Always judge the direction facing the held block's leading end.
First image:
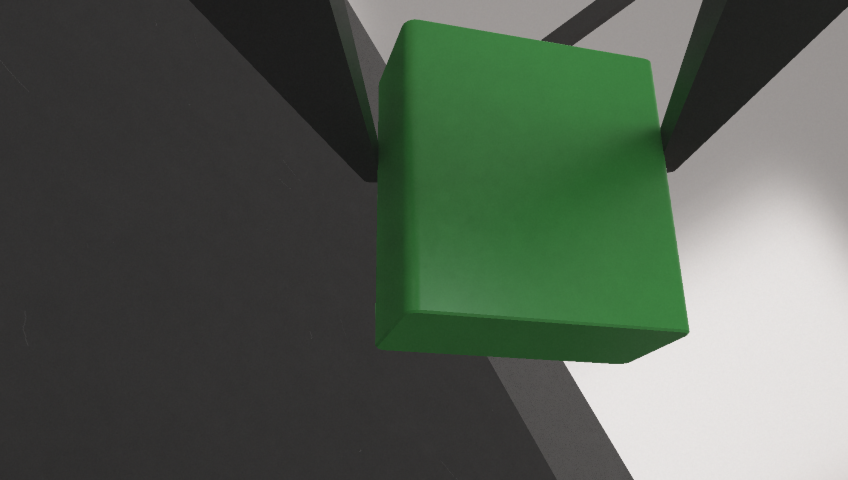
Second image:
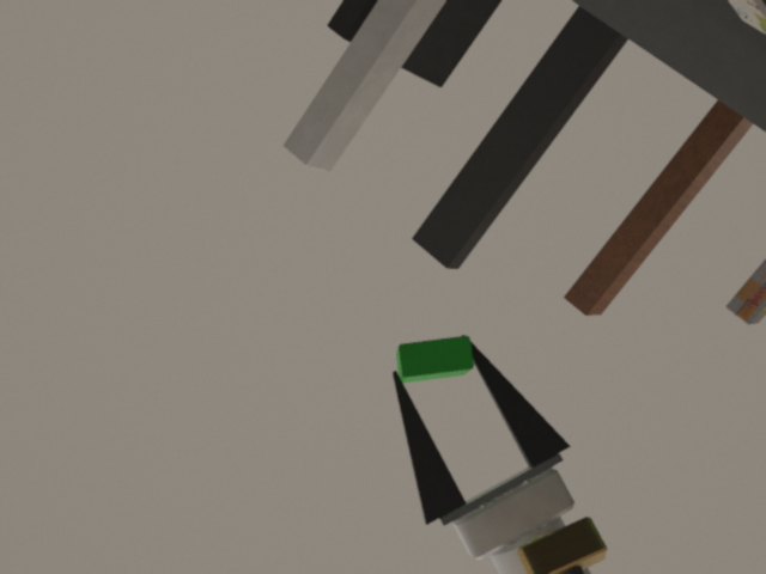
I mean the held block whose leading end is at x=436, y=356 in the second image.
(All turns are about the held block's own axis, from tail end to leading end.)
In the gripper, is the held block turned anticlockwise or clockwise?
Clockwise
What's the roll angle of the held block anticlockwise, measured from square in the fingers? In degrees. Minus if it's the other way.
-20
